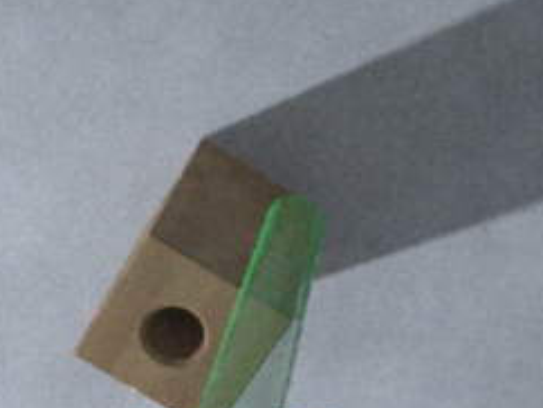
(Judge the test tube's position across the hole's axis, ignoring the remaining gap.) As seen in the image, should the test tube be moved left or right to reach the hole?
Left

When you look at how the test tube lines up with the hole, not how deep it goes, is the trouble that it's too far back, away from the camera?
No

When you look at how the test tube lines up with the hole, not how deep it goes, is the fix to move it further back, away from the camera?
Yes

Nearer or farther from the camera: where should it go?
farther

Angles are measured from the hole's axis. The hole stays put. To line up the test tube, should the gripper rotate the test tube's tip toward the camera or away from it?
Rotate the tip 2° away from the camera.

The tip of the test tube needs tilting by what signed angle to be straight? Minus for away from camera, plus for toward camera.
-2°
